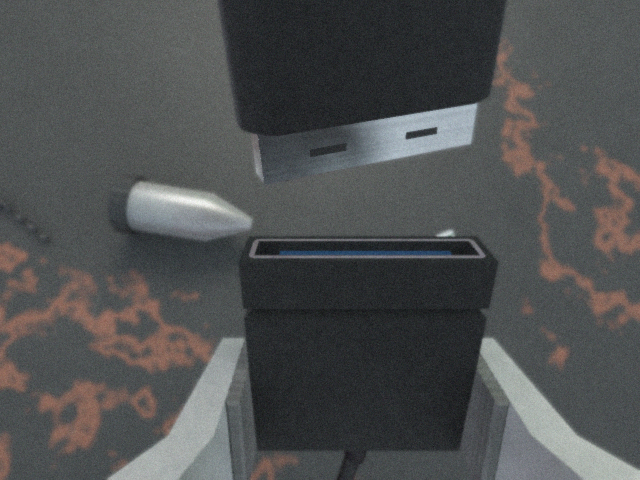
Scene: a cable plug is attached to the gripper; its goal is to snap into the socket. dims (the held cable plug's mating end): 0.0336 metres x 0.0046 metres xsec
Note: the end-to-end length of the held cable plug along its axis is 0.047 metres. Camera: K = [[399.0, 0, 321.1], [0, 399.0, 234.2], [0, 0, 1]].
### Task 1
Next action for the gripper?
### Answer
Swing the cable plug's rear end 8 deg to the far side, pivoting on its leading end. Turn it 21 deg clockwise, as seen from its rear end. Shift the cable plug 4 mm to the near side. Then guide it straight in.
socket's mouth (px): [365, 248]
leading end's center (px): [368, 158]
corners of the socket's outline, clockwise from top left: [258, 241], [469, 241], [480, 255], [254, 255]
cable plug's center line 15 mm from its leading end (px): [371, 50]
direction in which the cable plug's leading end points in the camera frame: [0.04, 0.85, 0.53]
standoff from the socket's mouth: 13 mm
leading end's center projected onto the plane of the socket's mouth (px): [364, 238]
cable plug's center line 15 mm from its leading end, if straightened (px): [374, 49]
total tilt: 8 deg
